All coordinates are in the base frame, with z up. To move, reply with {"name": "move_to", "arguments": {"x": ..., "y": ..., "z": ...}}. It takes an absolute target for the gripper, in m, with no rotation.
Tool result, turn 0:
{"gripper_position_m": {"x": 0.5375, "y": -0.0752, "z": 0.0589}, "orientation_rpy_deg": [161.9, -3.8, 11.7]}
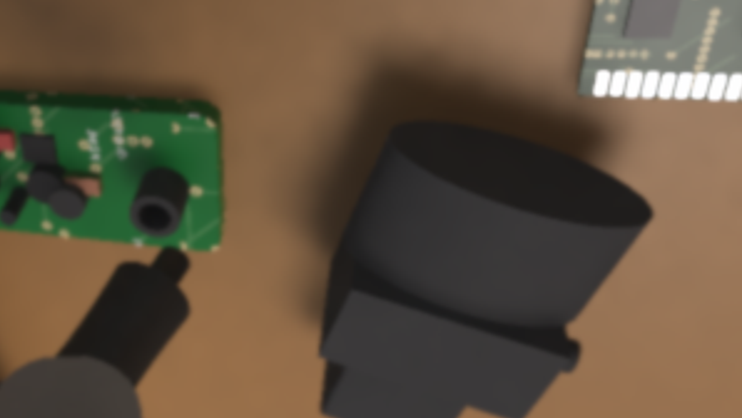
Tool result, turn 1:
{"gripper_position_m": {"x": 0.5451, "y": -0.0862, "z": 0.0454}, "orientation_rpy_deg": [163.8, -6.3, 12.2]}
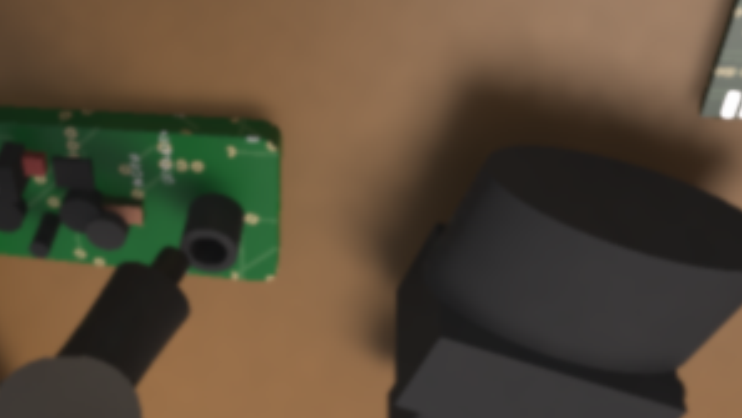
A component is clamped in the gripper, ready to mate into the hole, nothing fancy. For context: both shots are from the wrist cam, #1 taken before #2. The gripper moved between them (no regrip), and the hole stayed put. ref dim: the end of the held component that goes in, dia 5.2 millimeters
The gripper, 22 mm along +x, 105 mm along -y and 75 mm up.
{"name": "move_to", "arguments": {"x": 0.5671, "y": -0.1912, "z": 0.1204}}
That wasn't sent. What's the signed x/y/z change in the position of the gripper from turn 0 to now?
{"x": 0.0076, "y": -0.0110, "z": -0.0135}
